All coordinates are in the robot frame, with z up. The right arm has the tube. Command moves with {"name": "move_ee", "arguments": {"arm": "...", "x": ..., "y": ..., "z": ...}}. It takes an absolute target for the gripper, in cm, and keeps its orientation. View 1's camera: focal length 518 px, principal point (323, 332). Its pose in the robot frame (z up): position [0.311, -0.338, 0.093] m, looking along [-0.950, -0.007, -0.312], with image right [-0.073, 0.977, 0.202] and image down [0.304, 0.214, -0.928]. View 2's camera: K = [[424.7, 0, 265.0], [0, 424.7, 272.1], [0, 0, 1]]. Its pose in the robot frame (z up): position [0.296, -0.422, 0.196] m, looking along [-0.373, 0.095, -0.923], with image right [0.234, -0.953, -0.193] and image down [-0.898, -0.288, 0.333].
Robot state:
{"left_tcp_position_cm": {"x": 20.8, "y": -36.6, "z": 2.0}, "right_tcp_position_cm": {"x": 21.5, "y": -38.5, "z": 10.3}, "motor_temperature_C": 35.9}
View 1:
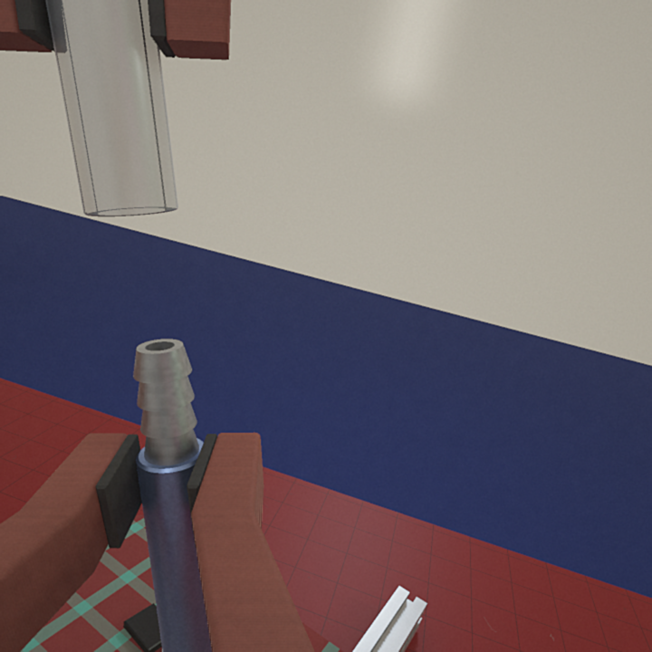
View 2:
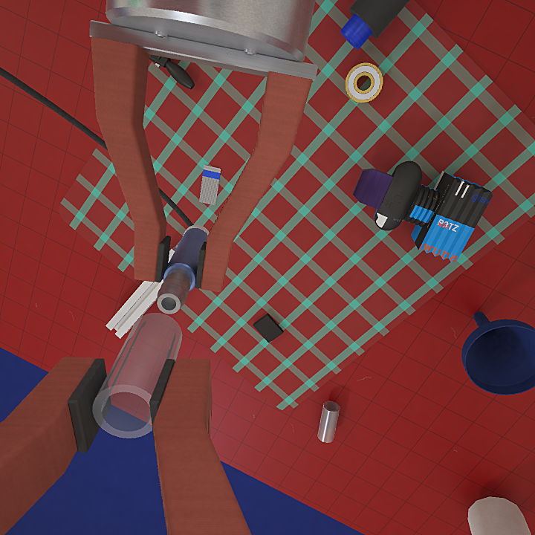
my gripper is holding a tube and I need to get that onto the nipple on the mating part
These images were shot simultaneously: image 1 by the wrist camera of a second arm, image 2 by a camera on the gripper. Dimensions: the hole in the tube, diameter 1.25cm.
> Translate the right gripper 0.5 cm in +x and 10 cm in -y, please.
{"name": "move_ee", "arguments": {"arm": "right", "x": 22.0, "y": -48.5, "z": 10.3}}
